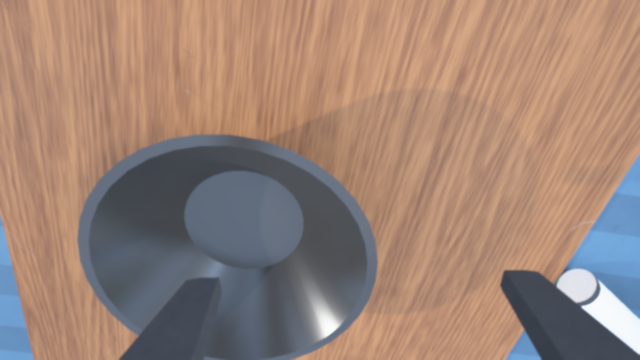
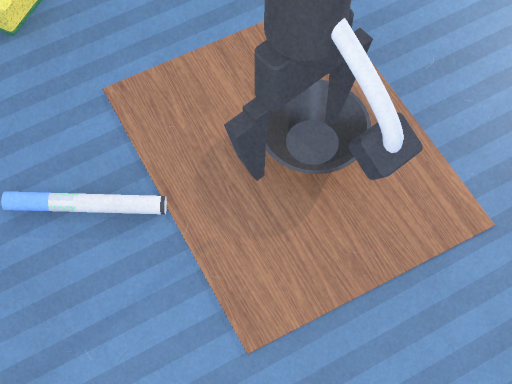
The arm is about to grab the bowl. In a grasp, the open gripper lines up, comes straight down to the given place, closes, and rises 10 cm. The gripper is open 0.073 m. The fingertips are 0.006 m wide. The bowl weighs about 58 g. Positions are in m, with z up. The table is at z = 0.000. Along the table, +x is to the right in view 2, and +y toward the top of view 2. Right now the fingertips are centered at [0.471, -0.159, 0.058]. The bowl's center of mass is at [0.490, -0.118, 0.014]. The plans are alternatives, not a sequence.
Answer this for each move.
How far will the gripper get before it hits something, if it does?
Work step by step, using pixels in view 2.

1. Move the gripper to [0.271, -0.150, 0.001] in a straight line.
Path of the gripper's tip: [295, 149] to [67, 173]
Height above the table: 0.058 m to 0.001 m
After 0.156 m, a finger hits the marker at [84, 197].
Answer: About 0.156 m

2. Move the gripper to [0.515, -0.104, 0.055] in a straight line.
Path of the gripper's tip: [295, 149] to [344, 97]
Height above the table: 0.058 m to 0.055 m
Nothing is in the way.
Answer: All the way

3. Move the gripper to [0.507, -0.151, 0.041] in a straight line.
Path of the gripper's tip: [295, 149] to [336, 151]
Height above the table: 0.058 m to 0.041 m
Nothing is in the way.
Answer: All the way
